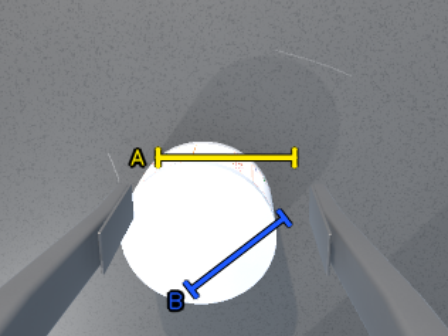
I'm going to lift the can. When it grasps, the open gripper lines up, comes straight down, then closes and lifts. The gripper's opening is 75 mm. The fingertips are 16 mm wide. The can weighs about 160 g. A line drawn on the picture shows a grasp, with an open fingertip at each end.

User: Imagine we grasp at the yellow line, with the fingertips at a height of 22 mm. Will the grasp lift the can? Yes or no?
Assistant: No
